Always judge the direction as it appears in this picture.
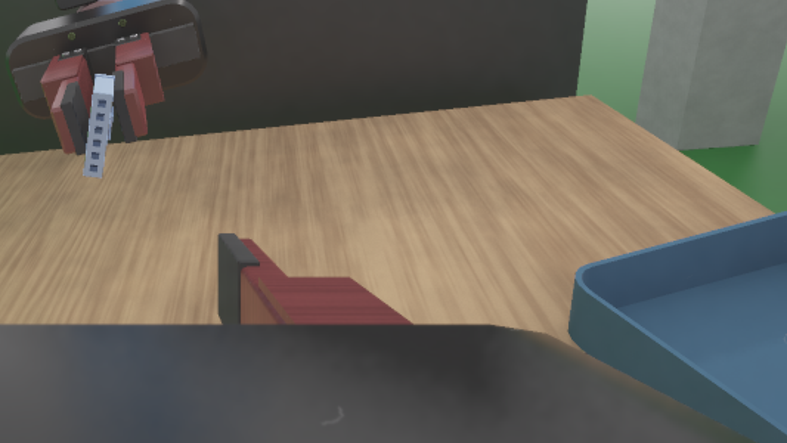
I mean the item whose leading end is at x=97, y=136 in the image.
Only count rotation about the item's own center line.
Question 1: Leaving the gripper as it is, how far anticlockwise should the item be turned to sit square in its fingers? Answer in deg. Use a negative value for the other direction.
23
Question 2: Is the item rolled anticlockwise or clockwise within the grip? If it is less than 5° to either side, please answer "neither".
Clockwise
